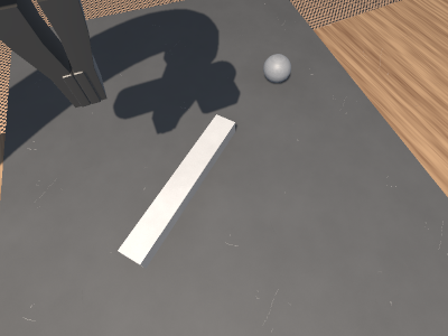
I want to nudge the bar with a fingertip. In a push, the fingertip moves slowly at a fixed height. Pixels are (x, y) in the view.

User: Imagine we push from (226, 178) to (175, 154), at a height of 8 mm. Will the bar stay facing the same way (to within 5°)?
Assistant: No.
